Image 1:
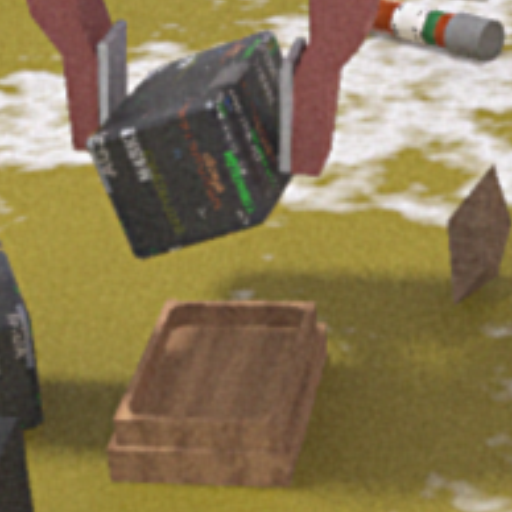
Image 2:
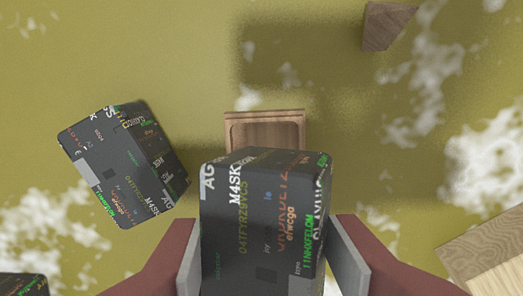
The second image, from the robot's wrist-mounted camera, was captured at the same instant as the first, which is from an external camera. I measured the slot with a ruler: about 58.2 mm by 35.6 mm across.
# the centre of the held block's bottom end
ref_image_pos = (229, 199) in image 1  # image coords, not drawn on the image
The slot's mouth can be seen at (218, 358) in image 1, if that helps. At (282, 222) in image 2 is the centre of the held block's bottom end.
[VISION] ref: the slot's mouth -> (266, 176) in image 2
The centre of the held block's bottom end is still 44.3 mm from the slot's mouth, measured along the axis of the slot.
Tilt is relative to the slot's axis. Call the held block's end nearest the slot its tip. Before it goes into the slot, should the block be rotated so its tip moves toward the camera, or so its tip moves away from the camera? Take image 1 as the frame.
It should be rotated so its tip moves away from the camera.

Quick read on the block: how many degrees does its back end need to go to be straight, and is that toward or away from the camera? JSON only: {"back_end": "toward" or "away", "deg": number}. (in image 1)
{"back_end": "toward", "deg": 8.7}

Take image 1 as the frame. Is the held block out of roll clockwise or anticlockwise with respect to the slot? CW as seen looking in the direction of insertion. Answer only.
Clockwise

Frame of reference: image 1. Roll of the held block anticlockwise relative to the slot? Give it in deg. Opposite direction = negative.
-3.4

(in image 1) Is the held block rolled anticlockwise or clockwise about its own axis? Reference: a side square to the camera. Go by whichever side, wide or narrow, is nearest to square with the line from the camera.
Clockwise

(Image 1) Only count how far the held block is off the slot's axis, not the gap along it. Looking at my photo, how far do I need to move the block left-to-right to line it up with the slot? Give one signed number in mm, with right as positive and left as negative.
-5.7 mm

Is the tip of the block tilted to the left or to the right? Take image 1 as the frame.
The tip is tilted to the right.

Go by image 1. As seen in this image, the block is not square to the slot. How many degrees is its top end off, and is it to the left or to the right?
17.1 degrees, to the left

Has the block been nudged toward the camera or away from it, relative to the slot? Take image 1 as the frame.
Toward it

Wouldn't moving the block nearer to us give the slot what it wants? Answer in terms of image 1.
No
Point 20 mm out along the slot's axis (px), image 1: (212, 286)
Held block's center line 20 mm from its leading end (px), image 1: (197, 123)
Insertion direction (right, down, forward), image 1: [0.09, 0.87, 0.48]
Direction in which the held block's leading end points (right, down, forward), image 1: [0.38, 0.87, 0.32]
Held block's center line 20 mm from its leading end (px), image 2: (264, 249)
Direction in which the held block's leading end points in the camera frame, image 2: [0.33, -0.17, 0.93]
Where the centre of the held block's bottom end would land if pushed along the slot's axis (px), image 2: (278, 179)
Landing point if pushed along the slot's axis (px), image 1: (242, 363)
